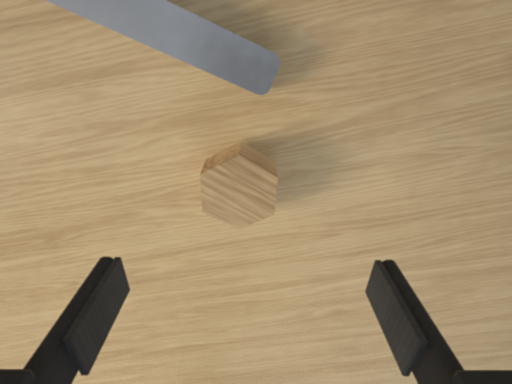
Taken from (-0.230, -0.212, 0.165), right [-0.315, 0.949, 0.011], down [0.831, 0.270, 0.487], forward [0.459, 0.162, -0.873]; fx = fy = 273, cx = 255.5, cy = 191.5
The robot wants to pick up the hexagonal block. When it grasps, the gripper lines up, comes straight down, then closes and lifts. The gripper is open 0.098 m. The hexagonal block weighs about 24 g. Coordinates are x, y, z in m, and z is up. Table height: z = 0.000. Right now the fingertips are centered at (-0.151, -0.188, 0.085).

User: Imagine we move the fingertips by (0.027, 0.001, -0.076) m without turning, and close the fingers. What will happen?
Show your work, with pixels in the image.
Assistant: Open fingertips: (168, 218) and (310, 220)
Their height above the table: 0.009 m
Way in: clear.
The fingers overlap it by 0.014 m from their tips.
They meet a corner or a slope.
That's too steep for friction to hold.
Answer: It slips out as the fingers close.
